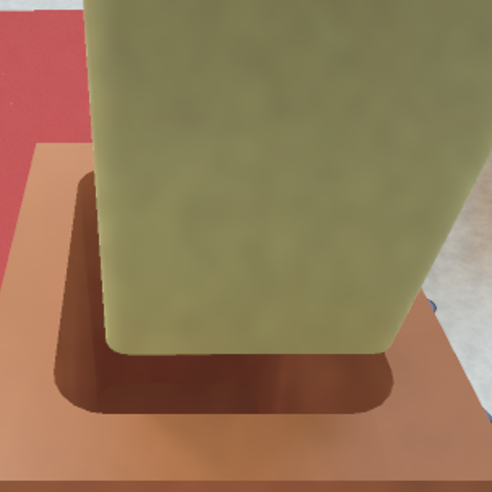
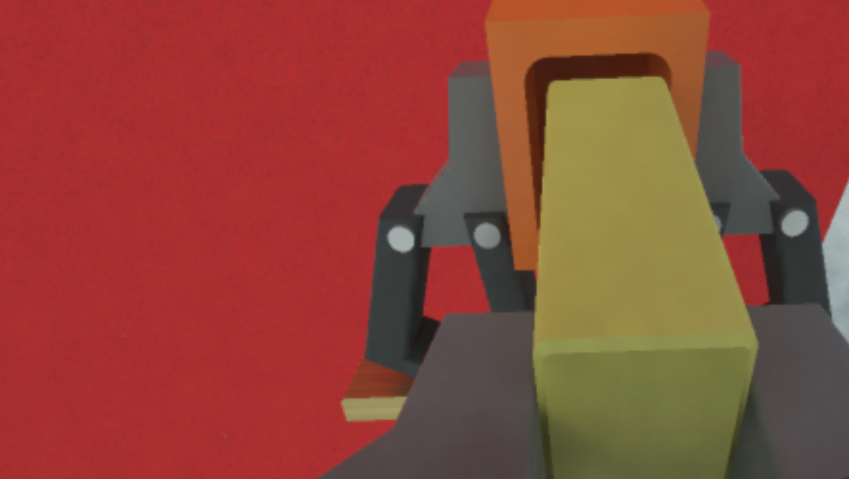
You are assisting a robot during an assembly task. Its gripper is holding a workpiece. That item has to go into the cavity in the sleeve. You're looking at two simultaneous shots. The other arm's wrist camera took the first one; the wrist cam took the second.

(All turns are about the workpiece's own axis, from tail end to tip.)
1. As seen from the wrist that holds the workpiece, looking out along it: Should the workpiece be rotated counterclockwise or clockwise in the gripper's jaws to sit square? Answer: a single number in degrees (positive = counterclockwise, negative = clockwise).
-1
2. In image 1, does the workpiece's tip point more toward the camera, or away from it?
Away
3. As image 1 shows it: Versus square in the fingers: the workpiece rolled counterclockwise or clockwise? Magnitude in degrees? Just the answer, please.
Counterclockwise, 1°
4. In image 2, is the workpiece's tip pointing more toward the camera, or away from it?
Away
